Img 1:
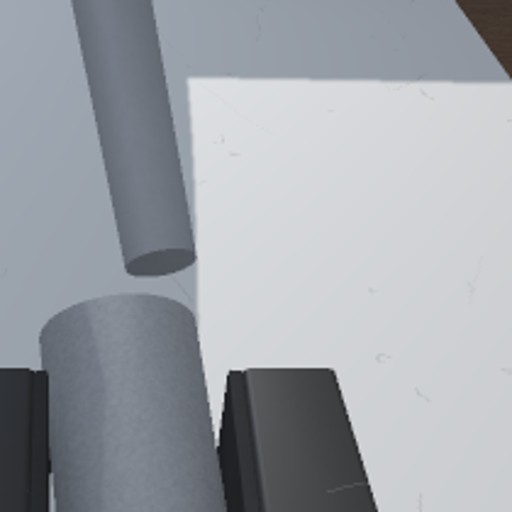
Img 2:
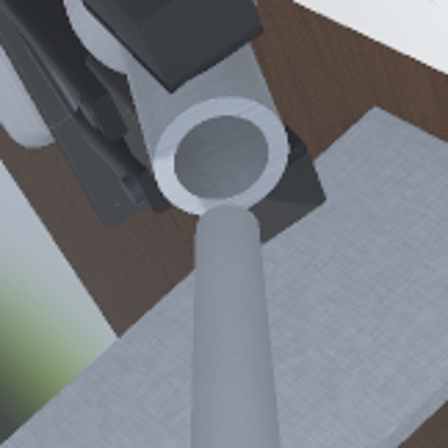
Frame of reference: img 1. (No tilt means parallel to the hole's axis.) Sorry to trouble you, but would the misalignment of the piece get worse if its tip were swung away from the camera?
Yes
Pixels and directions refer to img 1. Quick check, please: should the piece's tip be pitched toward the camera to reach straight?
Yes
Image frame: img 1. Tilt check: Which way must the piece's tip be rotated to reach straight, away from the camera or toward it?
The tip must be rotated 9.5° toward the camera.
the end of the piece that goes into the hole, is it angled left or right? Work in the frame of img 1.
right
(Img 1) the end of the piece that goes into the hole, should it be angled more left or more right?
left
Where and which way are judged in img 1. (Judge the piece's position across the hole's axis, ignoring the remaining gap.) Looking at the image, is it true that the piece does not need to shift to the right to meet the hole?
Yes
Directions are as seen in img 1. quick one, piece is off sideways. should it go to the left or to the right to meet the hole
to the left
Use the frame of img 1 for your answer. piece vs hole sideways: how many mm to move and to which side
4.8 mm, left
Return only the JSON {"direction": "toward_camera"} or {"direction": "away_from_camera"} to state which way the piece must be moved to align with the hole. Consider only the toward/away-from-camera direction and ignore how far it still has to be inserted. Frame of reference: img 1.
{"direction": "away_from_camera"}
